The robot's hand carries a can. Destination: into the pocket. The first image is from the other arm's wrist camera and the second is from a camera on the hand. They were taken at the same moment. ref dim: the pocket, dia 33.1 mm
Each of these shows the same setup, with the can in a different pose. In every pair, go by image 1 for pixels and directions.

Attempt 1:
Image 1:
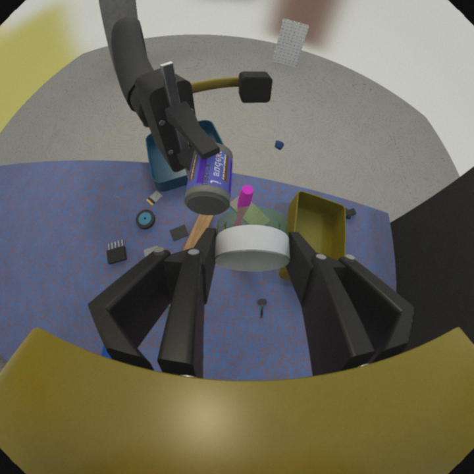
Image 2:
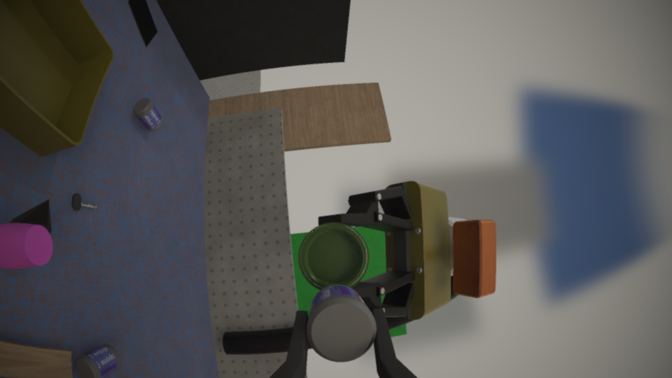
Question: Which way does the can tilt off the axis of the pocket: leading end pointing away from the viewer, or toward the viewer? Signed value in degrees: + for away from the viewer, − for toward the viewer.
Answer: 3.0
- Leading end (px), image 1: (206,206)

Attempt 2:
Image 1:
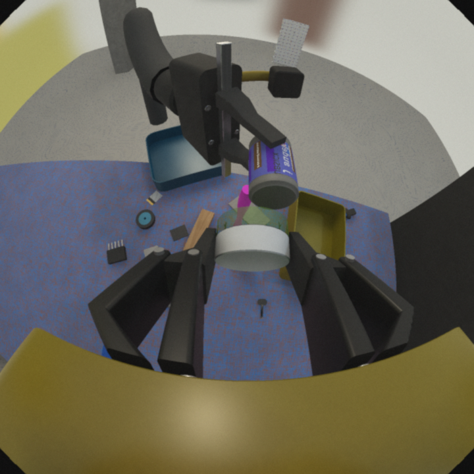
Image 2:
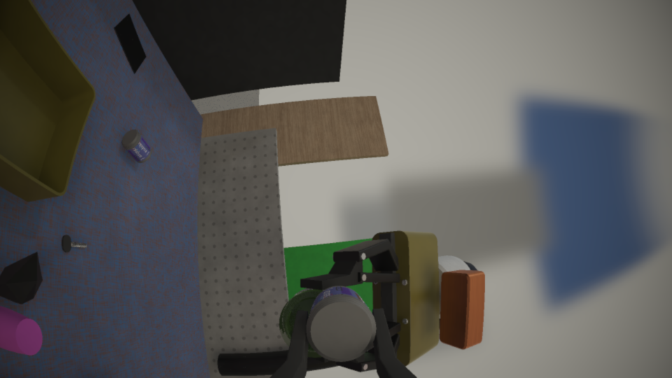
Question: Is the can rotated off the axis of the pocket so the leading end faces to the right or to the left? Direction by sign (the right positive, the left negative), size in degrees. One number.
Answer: -0.3
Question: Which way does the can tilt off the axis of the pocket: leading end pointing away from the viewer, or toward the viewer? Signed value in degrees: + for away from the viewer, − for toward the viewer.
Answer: 1.4
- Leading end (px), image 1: (274,198)
